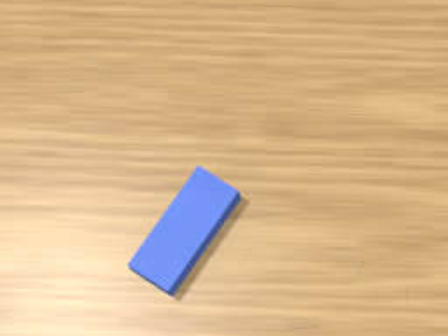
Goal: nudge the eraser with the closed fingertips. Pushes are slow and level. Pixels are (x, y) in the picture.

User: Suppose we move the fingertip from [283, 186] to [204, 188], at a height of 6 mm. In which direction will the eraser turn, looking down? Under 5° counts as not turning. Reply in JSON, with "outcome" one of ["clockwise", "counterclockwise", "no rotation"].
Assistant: {"outcome": "counterclockwise"}
